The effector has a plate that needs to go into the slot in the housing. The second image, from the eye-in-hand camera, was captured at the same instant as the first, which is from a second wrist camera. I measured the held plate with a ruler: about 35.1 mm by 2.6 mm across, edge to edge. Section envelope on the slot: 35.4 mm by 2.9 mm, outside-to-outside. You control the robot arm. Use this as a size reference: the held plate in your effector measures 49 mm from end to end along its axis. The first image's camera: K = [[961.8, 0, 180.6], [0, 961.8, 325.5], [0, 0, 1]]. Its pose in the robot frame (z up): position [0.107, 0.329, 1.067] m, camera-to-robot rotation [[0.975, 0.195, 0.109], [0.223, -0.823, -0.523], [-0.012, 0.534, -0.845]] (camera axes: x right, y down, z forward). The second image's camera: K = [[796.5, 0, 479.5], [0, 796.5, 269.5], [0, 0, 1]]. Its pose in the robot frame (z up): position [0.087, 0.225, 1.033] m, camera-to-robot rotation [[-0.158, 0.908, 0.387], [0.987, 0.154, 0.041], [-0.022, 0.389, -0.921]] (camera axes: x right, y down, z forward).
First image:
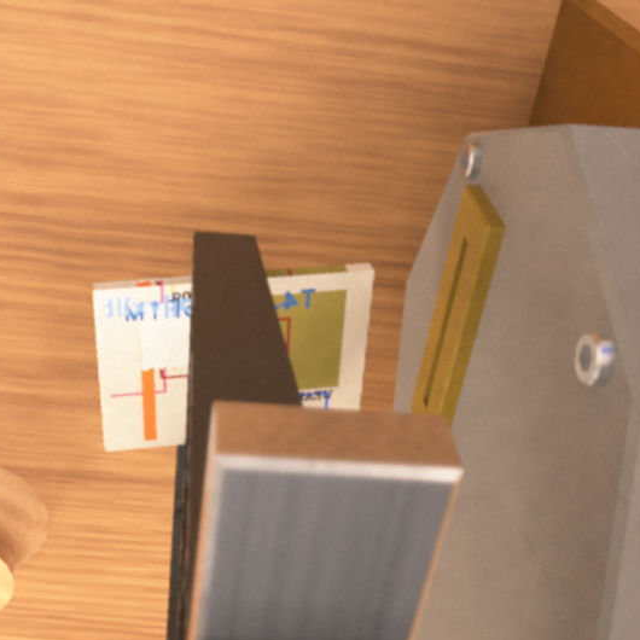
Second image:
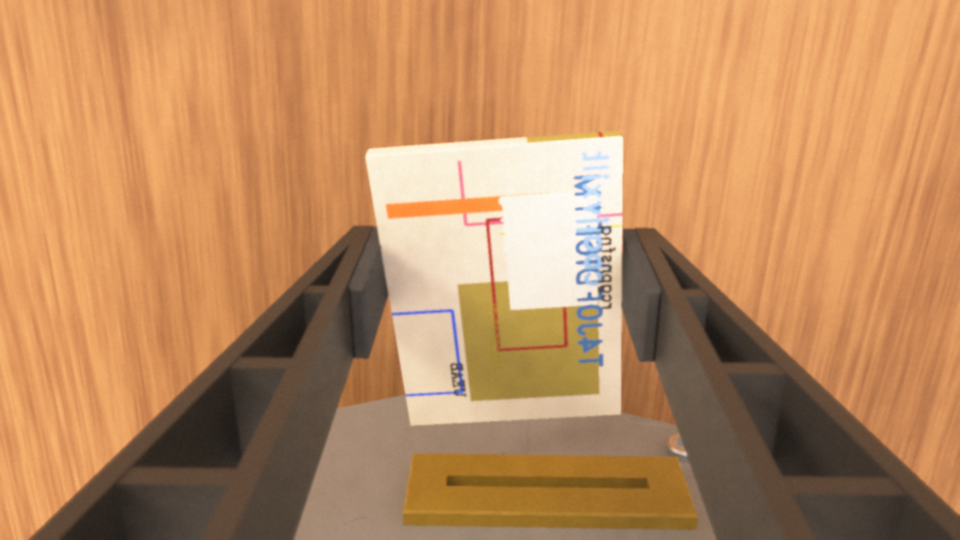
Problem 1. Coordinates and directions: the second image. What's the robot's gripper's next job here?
Tilt the plate's tail end 4° to the right and 8° away from the viewer, pivoting on its leading end. Move the plate 0.6 cm to the right and 0.1 cm away from the viewer. Then push it straight in.
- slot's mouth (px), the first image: (444, 326)
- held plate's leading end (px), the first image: (364, 349)
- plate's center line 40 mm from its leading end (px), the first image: (148, 367)
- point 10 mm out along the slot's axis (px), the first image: (389, 323)
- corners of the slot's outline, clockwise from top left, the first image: (464, 236), (468, 243), (426, 409), (423, 399)
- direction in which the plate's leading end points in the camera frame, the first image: [0.99, -0.08, 0.09]
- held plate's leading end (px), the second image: (514, 415)
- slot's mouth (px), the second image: (547, 481)
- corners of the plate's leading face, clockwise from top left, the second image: (412, 415), (618, 404), (620, 415), (410, 426)
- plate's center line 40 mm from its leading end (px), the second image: (497, 201)
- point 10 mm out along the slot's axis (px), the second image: (549, 433)
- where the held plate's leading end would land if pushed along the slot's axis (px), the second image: (513, 482)
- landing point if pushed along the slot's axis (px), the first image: (437, 354)
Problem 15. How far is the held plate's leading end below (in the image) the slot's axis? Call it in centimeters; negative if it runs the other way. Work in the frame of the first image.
+0.5
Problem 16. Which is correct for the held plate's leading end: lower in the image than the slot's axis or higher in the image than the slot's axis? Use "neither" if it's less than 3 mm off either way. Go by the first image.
lower
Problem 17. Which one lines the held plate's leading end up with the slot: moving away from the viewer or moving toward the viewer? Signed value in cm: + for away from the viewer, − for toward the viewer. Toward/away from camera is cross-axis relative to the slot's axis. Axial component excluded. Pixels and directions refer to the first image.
-0.3
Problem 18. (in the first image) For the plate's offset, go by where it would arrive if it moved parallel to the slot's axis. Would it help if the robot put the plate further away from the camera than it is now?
No
